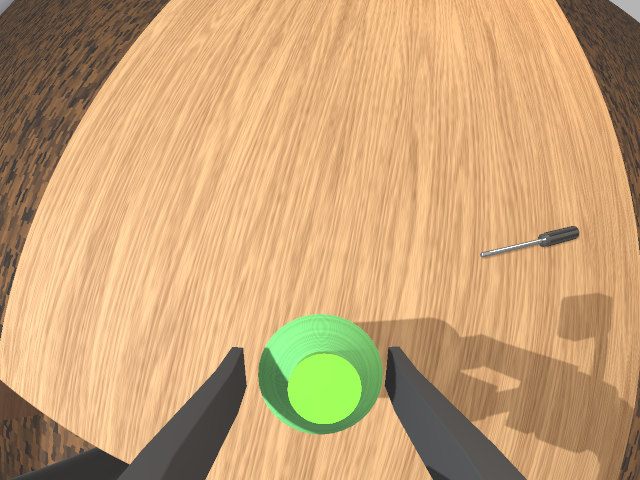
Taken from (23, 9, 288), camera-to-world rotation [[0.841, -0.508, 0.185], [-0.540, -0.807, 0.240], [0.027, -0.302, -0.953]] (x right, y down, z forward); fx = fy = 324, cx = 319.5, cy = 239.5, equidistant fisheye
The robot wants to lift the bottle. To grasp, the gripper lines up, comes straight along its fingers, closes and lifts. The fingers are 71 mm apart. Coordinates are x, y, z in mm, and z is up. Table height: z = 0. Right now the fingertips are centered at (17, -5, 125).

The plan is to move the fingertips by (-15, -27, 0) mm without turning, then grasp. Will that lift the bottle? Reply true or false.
false

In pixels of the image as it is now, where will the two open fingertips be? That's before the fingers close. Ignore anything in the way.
(249, 426) and (391, 424)
